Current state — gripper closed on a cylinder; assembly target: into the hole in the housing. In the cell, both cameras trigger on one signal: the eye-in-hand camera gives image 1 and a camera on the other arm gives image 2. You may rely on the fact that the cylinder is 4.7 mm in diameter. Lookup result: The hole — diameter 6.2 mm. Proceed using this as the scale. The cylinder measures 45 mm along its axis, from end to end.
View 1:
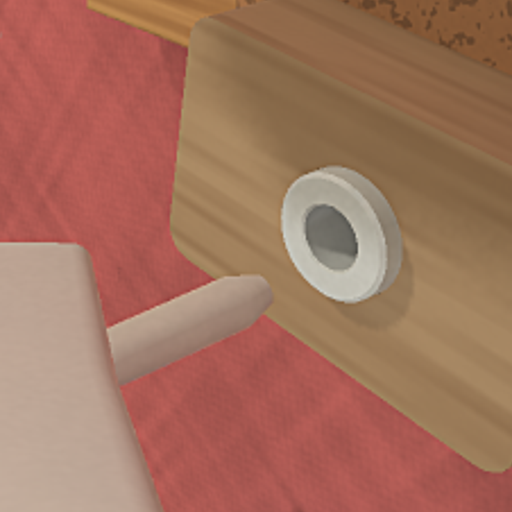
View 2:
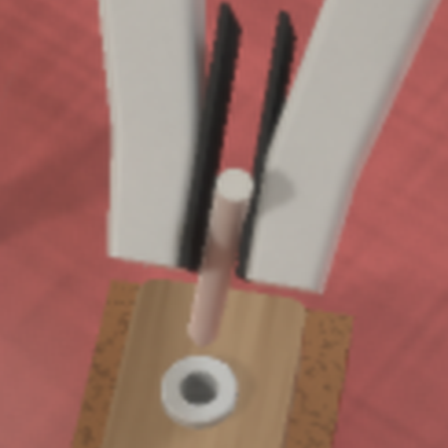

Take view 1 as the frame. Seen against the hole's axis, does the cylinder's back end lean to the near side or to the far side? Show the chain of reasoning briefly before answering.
If it were straight, the cylinder would be seen about 51° from end-on
It's seen about 60° from end-on
Its back end leans 60 - 51 = 9° to the far side, so its tip points to the near side
=> far side
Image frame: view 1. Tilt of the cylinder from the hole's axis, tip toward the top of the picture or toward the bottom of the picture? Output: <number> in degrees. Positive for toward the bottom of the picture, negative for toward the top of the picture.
-1
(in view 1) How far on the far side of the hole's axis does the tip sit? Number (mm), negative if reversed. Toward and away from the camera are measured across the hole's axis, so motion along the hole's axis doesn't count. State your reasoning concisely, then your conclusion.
View 1: tip at (262, 290), hole at (328, 239)
View 2: tip at (202, 338), hole at (199, 387)
Let g be the gap along the axis, d the offset away from view 1's camera, and s the offset downward in view 1
s ≈ 1.9 mm
In view 1 it looks 6.7 mm out along the axis: 0.74 g + 0.67 d - 0.01 s = 6.7
In view 2 it looks 7.4 mm out along the axis: 0.51 g - 0.7 d + 0.49 s = 7.4
Solving: g = 10.5 mm, d = -1.6 mm
=> -1.6
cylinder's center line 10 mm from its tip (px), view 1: (164, 334)
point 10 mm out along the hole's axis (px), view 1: (246, 273)
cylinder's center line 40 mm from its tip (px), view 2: (231, 204)
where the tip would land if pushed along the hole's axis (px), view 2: (202, 374)
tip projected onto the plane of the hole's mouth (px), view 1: (349, 253)
